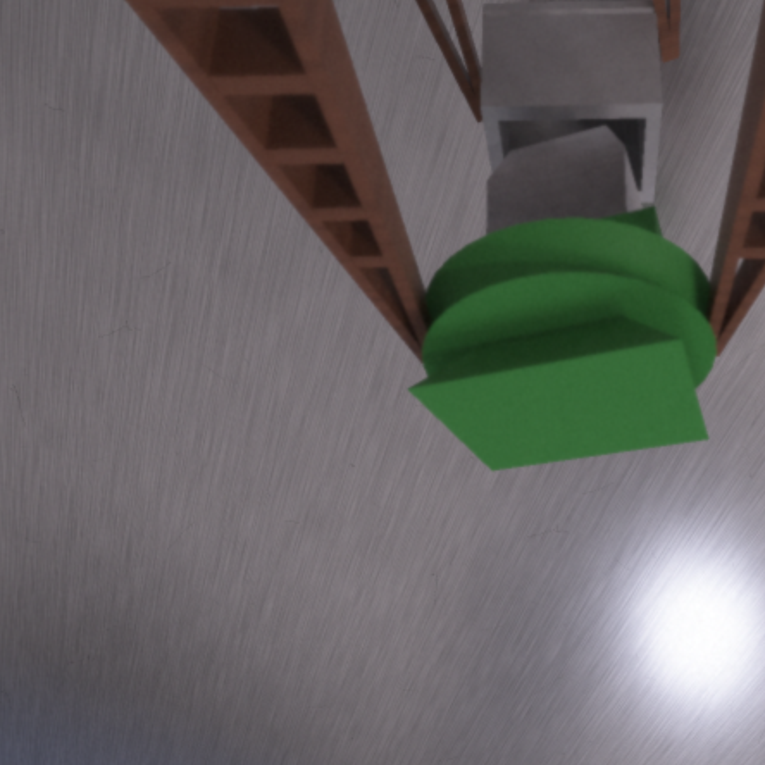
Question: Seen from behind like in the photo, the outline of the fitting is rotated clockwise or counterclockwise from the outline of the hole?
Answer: counterclockwise
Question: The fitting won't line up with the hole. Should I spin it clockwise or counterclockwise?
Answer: Spin it 16° clockwise.
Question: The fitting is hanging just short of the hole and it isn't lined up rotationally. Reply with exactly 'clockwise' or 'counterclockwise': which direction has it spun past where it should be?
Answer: counterclockwise
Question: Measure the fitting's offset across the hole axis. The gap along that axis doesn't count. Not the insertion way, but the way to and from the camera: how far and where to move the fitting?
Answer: 5.2 mm farther from the camera
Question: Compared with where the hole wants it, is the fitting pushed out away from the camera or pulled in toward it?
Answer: Pulled in
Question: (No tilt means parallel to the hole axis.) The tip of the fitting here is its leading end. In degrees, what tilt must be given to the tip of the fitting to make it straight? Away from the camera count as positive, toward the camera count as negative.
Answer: +2°
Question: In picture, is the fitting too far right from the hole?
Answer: No
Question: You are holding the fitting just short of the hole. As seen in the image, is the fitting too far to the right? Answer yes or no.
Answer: No
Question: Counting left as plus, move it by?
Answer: -1.6 mm
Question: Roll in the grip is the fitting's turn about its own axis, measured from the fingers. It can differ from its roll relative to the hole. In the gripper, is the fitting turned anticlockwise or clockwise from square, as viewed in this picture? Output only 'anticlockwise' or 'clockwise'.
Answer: anticlockwise
